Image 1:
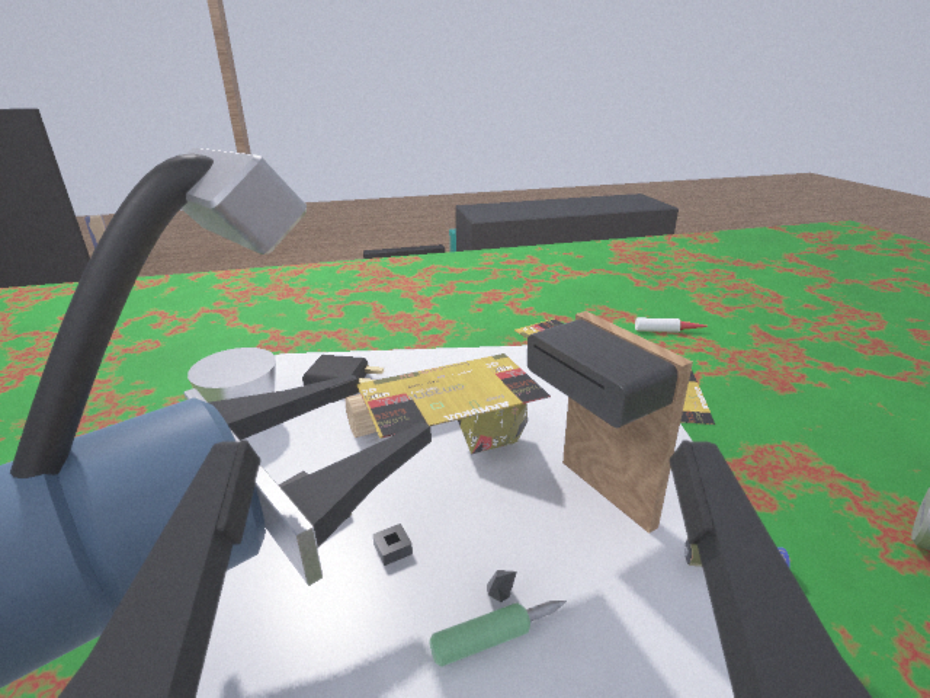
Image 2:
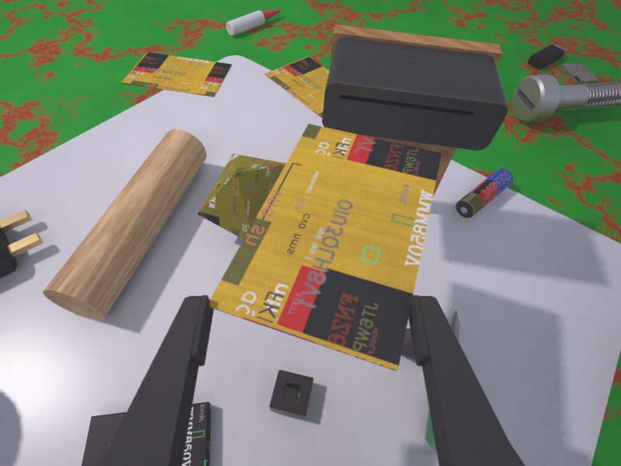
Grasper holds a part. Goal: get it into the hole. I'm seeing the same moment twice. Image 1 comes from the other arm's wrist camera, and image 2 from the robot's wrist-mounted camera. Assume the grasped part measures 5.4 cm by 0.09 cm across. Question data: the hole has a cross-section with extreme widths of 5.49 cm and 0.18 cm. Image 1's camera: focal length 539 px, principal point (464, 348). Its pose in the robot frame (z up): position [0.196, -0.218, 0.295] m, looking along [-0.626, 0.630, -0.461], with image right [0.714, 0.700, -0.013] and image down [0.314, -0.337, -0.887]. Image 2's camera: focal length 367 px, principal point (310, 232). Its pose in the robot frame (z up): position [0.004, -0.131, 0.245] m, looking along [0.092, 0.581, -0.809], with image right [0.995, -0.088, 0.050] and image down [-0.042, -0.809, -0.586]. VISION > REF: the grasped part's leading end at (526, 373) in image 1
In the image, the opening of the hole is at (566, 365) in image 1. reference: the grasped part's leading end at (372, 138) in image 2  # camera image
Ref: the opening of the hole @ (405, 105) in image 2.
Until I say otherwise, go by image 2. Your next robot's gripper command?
Tilt the part's tail end 11 deg right, pivoting on its leading end. Turn it 3 deg clockwise, as seen from its tail end. Move the part 13 mm right and 3 mm to the near side. Then guide it straight in.

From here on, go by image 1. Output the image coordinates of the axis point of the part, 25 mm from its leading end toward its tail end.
(483, 383)

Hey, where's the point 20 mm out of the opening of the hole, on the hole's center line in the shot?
(536, 375)

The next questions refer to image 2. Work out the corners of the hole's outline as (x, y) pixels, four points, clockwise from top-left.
(341, 94), (472, 111), (470, 115), (340, 98)

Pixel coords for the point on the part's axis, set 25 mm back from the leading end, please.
(356, 181)

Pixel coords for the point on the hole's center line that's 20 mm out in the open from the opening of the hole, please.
(406, 136)

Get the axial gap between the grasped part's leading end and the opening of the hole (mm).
17 mm

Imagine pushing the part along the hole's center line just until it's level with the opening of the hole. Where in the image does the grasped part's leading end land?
(374, 111)

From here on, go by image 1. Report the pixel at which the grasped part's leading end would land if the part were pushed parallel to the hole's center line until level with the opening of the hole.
(551, 364)

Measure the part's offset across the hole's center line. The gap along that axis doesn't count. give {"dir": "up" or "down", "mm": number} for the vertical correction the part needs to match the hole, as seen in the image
{"dir": "down", "mm": 3}

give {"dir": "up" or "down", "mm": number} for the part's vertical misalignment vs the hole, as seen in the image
{"dir": "up", "mm": 3}

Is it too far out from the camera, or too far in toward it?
Too far out from the camera, 13 mm.

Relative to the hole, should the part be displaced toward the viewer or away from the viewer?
Toward the viewer
